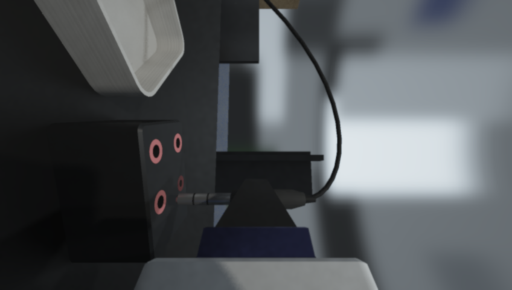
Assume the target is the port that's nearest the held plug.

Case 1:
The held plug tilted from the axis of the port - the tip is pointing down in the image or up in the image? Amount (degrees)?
0°

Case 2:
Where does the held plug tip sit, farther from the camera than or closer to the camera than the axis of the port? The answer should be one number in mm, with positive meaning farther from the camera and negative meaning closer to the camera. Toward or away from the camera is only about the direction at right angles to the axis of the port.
3.2

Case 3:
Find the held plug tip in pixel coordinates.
[177, 199]

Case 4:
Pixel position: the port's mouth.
[160, 201]

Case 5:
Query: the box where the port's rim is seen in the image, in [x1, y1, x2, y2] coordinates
[157, 195, 163, 208]

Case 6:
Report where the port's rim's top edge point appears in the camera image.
[161, 195]

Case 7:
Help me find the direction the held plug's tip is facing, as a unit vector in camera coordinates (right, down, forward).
[-1.00, 0.00, 0.00]

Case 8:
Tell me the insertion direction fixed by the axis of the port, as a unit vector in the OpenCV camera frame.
[-1.00, 0.00, 0.00]

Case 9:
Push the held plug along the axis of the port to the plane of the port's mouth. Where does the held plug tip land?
[163, 199]
